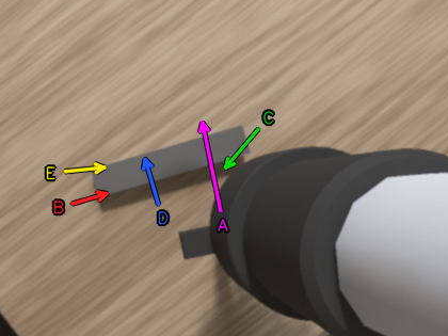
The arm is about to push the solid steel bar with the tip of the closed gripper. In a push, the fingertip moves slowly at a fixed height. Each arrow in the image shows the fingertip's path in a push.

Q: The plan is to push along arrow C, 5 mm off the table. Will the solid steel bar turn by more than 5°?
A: Yes
